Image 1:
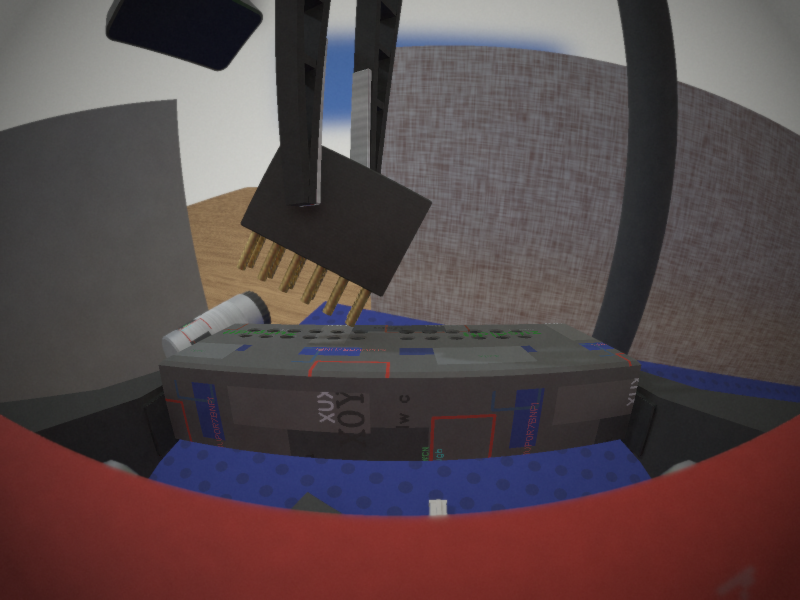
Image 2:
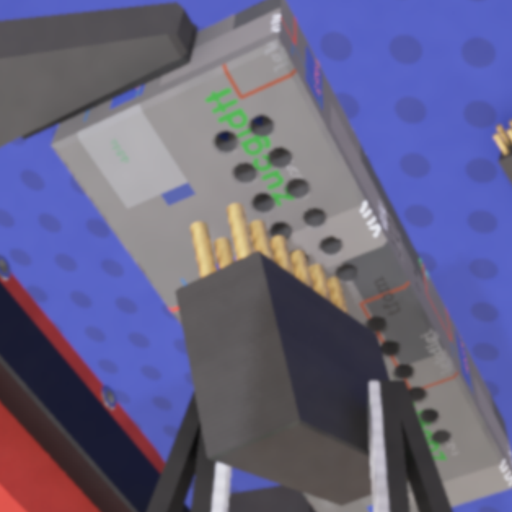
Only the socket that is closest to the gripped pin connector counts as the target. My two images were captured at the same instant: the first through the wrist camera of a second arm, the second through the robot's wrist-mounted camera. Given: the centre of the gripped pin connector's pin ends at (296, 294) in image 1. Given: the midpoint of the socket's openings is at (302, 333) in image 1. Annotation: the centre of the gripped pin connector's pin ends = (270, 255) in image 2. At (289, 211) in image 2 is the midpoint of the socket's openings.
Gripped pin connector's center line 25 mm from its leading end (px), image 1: (351, 186)
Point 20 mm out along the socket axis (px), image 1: (299, 241)
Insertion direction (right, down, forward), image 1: [0.00, 0.99, 0.15]
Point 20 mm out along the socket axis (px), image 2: (286, 302)
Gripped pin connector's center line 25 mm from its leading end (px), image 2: (315, 437)
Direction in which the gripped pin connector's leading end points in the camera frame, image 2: [-0.22, -0.86, 0.45]
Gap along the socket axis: 0.0091 m
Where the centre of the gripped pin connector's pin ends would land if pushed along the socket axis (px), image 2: (272, 217)
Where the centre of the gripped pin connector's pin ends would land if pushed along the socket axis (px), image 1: (298, 336)
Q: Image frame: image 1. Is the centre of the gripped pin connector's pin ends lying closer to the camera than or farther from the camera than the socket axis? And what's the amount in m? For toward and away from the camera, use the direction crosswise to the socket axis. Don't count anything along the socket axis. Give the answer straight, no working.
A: Closer, 0.0022 m
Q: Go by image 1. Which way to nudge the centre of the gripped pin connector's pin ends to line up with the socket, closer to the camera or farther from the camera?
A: Farther
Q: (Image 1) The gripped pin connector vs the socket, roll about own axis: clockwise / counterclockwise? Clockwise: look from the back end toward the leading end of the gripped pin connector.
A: Counterclockwise
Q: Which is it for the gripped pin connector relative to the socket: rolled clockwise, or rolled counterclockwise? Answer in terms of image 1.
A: Counterclockwise
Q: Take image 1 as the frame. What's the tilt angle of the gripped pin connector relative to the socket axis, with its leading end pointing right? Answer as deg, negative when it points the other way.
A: -27
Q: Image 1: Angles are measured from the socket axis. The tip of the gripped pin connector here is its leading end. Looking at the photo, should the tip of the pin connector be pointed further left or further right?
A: It should be pointed further right.
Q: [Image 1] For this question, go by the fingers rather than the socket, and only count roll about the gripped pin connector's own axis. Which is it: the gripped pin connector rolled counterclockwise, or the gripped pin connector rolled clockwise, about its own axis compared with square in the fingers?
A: Counterclockwise
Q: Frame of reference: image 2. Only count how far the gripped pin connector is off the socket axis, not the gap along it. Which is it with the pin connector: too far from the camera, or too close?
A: Too far from the camera, 1.0 mm.
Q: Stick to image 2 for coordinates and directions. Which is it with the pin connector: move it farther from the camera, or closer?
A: Move it closer to the camera, 1.0 mm.
